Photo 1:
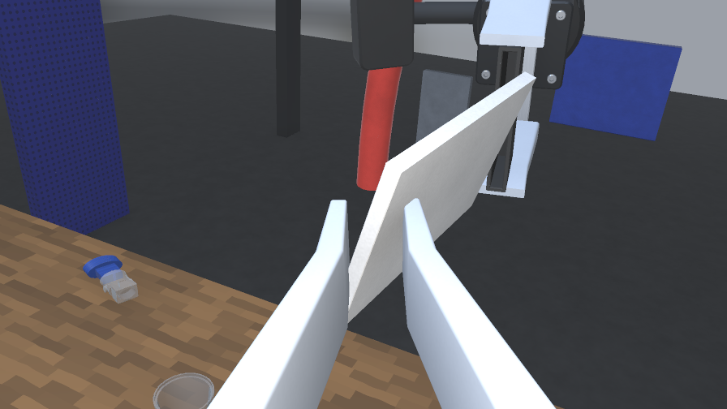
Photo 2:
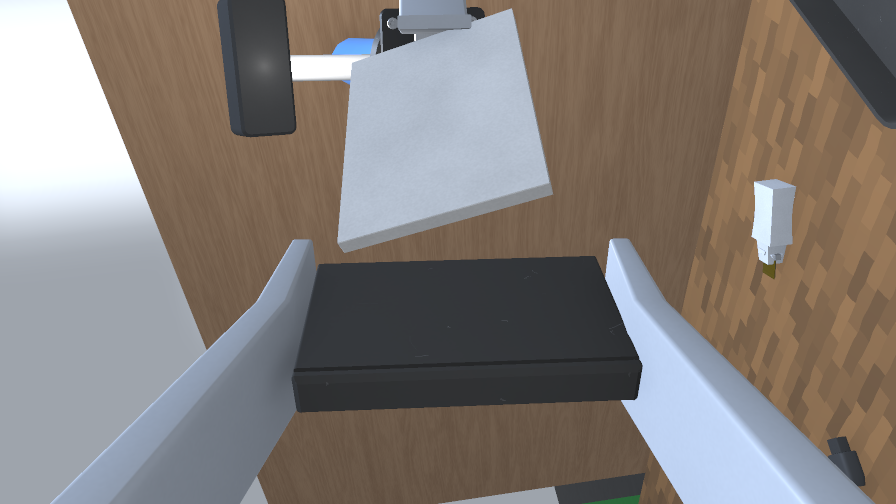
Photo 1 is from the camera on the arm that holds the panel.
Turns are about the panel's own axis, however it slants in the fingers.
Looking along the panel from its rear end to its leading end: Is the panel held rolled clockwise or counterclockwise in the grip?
clockwise
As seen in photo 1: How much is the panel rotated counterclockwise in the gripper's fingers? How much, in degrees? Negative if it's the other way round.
-20
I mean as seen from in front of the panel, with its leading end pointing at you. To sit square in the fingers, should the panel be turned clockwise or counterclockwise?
clockwise
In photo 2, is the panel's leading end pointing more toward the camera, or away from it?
toward
